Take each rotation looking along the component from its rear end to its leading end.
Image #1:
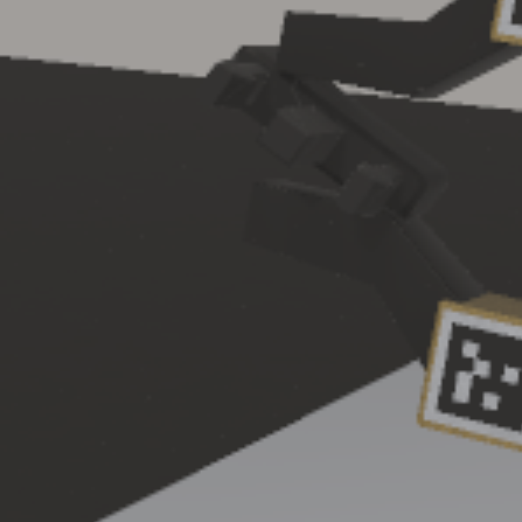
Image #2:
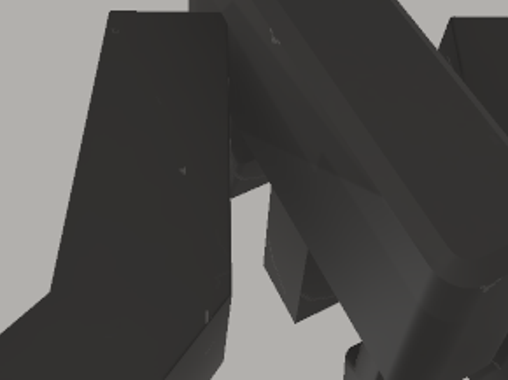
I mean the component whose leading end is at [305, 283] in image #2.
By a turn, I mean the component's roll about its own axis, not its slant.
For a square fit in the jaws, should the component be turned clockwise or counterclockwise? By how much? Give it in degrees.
clockwise, 25.4°

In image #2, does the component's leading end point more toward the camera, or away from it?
away

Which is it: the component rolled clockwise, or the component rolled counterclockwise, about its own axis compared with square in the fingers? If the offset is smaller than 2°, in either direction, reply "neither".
counterclockwise
